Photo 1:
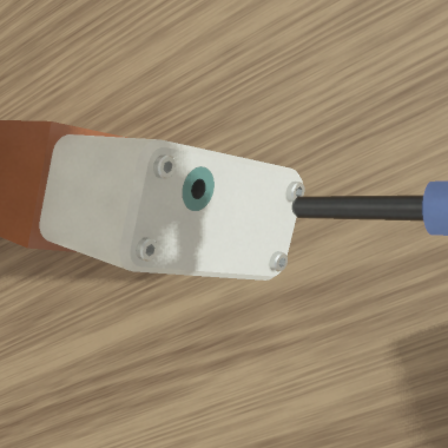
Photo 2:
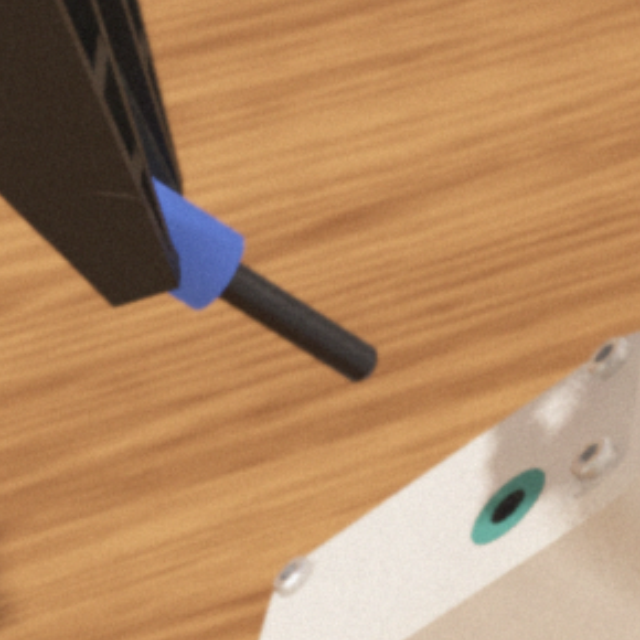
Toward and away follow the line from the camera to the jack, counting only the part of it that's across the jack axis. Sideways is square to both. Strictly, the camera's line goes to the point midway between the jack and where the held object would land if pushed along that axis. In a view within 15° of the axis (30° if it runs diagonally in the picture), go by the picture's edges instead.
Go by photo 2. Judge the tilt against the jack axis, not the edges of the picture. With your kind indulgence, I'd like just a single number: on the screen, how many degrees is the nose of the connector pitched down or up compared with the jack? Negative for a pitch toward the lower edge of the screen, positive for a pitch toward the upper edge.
+11°
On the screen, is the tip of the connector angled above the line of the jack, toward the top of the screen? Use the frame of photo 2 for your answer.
Yes
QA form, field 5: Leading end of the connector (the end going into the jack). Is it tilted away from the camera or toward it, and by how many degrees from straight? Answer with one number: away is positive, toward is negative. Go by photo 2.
5°
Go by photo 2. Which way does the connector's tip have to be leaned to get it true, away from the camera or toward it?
Toward
